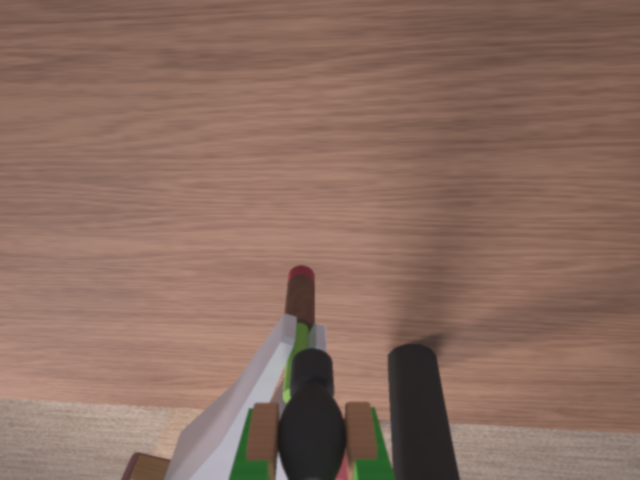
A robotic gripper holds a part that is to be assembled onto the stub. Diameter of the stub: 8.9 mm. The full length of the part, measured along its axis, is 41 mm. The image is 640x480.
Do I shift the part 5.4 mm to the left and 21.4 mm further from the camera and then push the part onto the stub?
Yes. It's already straight, so go ahead.
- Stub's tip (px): (295, 396)
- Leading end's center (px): (312, 363)
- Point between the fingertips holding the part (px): (312, 416)
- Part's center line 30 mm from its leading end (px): (311, 447)
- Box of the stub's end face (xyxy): [282, 387, 307, 405]
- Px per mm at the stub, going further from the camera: 2.0
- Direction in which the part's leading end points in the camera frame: [-0.02, -0.44, 0.90]
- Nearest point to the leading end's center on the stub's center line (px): (294, 411)
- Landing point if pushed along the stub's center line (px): (312, 350)
